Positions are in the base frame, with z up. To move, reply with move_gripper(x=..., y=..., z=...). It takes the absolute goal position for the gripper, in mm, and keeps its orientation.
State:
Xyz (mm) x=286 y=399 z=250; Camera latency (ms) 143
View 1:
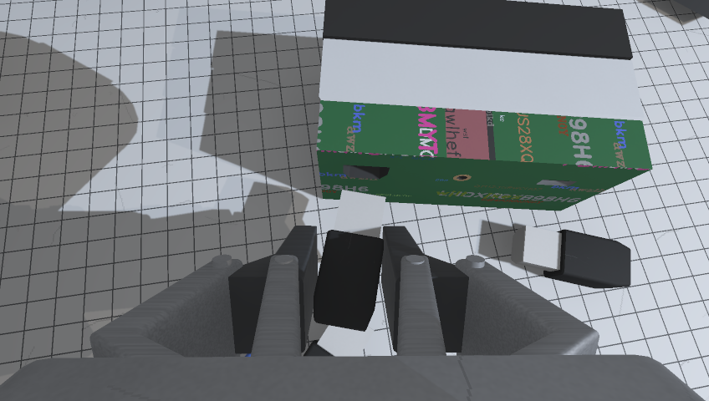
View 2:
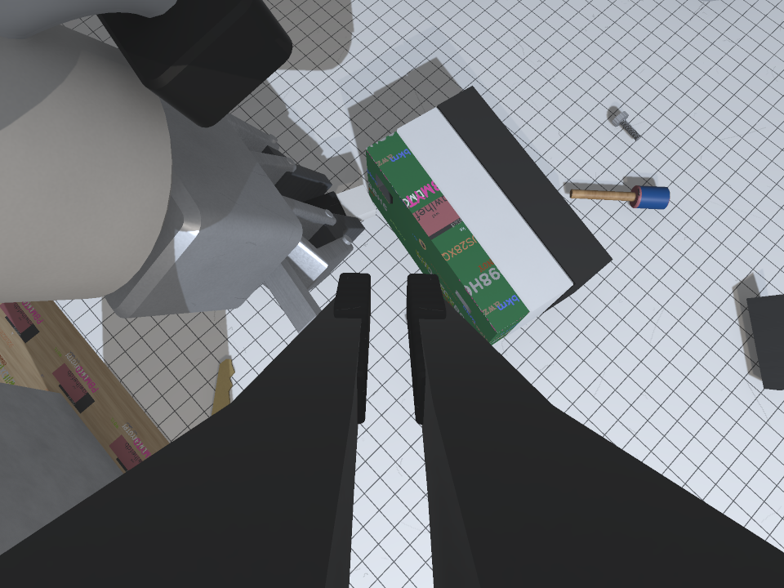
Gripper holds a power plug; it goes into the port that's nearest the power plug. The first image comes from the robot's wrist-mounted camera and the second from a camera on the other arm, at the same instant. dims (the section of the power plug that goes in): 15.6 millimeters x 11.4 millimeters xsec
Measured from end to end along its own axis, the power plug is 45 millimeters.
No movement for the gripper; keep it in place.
move_gripper(x=286, y=399, z=250)
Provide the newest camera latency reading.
143 ms
